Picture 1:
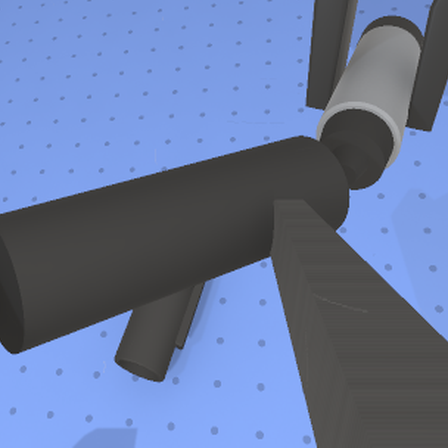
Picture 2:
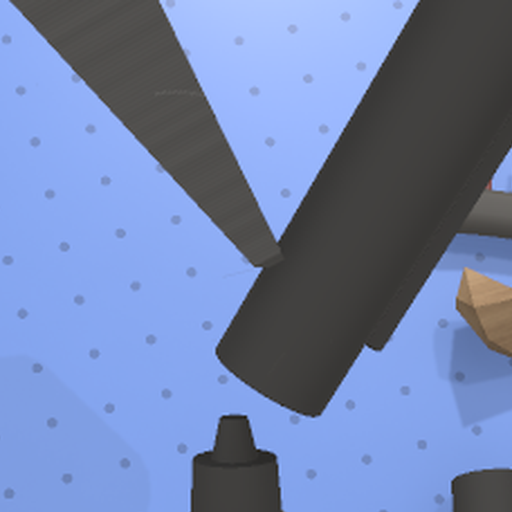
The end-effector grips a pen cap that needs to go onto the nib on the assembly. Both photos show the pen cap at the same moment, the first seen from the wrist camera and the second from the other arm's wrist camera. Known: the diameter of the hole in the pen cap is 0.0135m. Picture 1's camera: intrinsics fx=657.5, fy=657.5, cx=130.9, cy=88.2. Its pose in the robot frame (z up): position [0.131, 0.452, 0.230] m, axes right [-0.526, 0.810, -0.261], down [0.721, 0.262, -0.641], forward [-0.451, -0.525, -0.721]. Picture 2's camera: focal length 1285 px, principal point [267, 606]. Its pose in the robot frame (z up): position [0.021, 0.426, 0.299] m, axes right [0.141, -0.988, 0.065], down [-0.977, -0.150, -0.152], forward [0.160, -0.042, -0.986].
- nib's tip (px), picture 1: [344, 175]
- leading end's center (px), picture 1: [310, 184]
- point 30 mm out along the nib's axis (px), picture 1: [305, 282]
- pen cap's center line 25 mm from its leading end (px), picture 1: [189, 223]
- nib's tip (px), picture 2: [233, 417]
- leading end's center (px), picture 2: [267, 383]
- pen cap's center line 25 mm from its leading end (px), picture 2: [368, 218]
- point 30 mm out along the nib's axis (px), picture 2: [227, 184]
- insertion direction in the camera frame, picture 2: [0.02, 0.94, 0.34]
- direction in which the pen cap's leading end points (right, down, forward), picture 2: [-0.51, 0.79, 0.34]
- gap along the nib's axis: 4 mm
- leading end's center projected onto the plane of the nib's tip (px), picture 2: [268, 415]
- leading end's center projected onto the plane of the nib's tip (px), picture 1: [315, 172]
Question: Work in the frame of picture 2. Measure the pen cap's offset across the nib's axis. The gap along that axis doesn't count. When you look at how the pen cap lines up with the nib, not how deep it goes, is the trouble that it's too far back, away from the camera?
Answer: Yes
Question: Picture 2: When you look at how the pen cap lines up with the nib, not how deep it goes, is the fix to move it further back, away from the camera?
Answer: No
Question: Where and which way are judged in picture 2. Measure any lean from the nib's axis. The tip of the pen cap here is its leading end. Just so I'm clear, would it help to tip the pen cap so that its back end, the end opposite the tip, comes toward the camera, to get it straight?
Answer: No
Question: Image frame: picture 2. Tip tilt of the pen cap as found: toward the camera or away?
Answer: As found, the tip is tilted 4° away from the camera.
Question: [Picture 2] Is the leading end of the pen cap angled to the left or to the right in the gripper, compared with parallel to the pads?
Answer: left
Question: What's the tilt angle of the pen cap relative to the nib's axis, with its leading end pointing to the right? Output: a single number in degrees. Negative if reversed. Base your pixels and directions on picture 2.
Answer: -32
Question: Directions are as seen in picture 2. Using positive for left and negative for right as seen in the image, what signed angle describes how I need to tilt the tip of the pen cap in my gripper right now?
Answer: -32°
